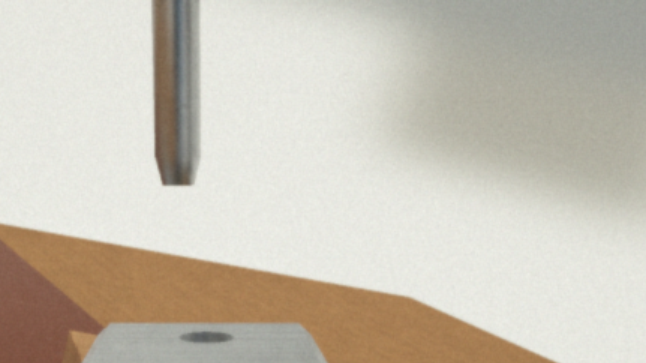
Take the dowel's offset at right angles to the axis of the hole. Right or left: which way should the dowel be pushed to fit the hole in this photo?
It should be pushed to the right.

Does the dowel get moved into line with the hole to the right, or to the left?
right

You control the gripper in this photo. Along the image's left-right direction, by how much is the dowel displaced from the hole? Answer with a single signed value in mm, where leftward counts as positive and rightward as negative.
+4 mm
